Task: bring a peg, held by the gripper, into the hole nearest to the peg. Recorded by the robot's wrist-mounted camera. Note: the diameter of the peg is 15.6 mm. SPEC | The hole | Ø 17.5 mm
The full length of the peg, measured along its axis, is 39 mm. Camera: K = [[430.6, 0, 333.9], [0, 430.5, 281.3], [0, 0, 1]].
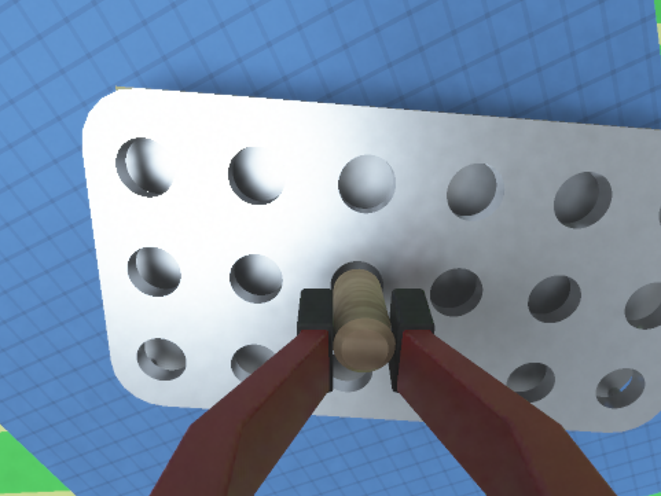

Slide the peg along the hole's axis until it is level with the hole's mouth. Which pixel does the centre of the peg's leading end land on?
(356, 288)
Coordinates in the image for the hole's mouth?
(356, 286)
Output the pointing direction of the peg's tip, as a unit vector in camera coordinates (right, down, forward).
[0.00, -0.37, 0.93]
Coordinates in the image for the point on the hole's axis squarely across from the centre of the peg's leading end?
(356, 286)
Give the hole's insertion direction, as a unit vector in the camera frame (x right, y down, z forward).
[0.00, -0.37, 0.93]
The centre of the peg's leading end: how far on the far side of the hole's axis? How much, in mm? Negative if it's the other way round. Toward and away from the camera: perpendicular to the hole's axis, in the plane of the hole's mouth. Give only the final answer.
0.9
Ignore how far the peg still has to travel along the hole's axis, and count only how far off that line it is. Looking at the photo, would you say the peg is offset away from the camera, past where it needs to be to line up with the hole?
Yes
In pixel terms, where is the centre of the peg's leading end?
(357, 289)
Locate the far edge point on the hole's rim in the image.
(359, 309)
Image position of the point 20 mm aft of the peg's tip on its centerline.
(360, 315)
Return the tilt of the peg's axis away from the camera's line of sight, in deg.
23
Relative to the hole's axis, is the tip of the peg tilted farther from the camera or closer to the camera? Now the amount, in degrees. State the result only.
0°
